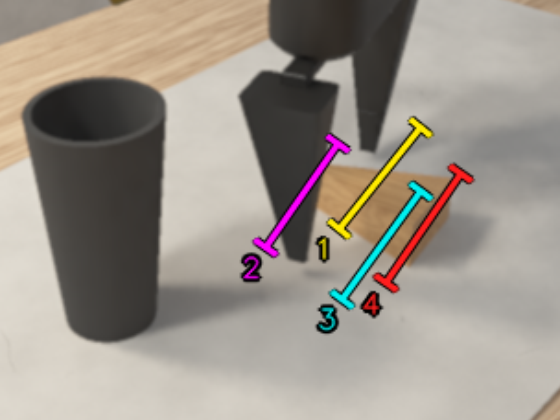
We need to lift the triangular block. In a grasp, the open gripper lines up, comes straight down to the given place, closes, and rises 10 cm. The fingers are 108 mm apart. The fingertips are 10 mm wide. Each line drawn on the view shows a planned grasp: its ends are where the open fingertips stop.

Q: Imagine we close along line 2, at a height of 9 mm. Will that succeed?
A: Yes.
